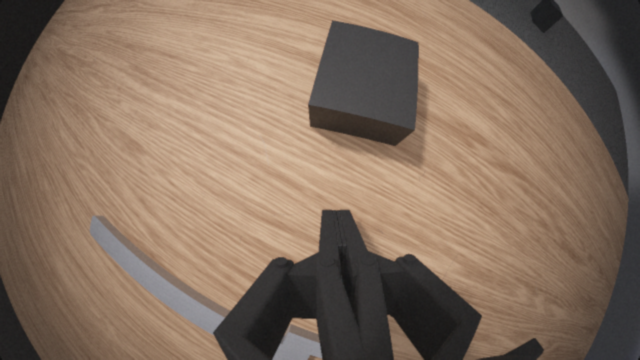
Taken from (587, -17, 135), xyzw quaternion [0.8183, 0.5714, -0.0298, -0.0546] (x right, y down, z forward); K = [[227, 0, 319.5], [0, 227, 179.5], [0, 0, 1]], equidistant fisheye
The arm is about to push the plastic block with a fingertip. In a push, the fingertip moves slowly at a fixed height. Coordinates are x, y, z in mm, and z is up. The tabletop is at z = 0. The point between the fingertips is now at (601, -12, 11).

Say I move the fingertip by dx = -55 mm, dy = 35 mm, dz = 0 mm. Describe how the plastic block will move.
It slides along with almost no turn.
